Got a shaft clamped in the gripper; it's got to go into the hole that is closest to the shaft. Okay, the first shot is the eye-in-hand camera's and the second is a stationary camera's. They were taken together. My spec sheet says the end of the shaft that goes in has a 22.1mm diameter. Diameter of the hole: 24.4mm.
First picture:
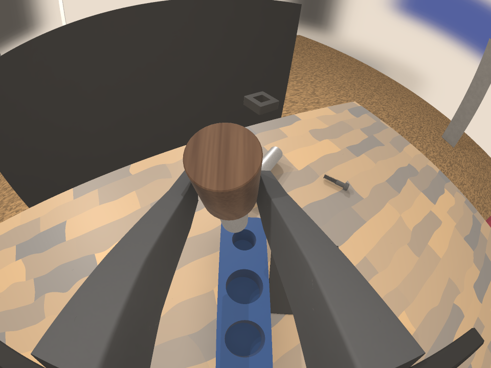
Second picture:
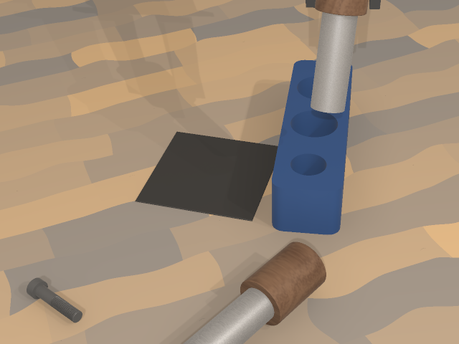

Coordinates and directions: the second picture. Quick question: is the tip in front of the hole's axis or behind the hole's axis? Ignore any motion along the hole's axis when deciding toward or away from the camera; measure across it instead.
Behind
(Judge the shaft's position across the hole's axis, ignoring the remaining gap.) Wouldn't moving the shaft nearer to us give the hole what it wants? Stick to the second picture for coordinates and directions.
Yes
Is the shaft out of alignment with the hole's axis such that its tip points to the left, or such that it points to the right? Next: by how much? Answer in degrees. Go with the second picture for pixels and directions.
5° left
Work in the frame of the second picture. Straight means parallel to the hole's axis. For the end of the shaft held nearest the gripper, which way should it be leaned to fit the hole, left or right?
left
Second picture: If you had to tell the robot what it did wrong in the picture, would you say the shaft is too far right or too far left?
I'd say it's too far right.
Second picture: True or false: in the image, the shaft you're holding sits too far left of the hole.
False
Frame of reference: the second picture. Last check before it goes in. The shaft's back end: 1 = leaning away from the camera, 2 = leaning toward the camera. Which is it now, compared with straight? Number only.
1
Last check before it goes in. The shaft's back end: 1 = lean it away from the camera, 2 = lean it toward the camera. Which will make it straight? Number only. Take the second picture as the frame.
2
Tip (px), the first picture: (234, 219)
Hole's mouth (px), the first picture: (244, 239)
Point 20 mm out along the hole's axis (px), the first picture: (245, 229)
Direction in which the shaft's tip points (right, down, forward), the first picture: [0.00, 0.39, 0.92]
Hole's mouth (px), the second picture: (308, 164)
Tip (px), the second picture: (327, 108)
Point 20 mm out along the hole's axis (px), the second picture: (309, 140)
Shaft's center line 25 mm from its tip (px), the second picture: (332, 70)
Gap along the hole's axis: 4.37 cm
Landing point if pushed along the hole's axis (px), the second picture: (325, 161)
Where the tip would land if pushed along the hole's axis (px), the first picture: (233, 242)
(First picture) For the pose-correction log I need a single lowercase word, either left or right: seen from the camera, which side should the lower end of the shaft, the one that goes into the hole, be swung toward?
left
